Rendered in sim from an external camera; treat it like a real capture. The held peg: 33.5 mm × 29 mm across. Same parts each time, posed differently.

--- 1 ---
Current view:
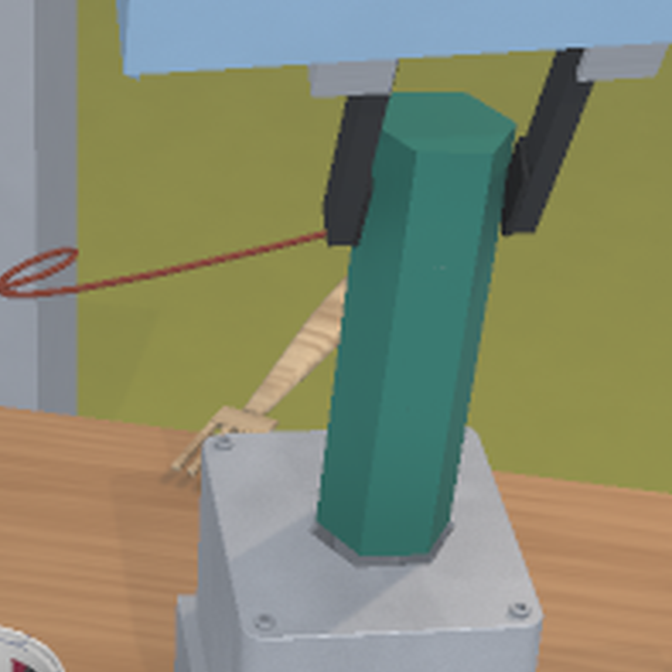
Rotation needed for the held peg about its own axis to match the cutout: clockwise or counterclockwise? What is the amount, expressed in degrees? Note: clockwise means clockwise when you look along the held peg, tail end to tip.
0°
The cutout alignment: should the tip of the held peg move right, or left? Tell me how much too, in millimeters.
0 mm
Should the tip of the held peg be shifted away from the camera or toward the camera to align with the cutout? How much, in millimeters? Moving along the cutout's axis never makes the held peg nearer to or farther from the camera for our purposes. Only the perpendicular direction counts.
0 mm
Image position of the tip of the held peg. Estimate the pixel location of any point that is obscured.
[382, 520]
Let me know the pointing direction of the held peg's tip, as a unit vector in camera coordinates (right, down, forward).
[-0.08, 0.76, 0.64]
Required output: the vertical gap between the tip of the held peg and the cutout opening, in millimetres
2 mm

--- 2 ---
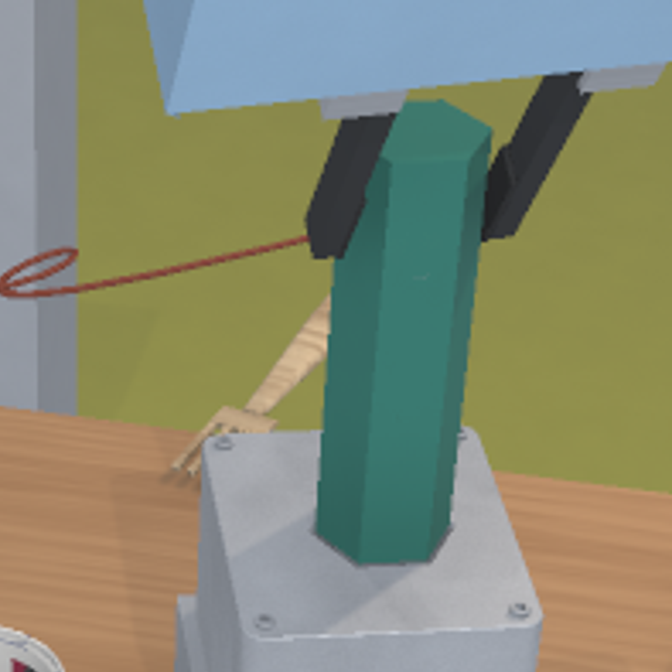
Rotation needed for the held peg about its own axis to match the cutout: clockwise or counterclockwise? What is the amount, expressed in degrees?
0°
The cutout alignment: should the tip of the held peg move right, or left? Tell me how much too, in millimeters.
0 mm
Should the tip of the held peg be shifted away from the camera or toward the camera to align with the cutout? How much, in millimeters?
0 mm
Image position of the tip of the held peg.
[382, 527]
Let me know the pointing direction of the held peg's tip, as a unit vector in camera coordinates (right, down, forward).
[-0.03, 0.76, 0.65]
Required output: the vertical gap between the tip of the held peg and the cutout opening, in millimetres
0 mm
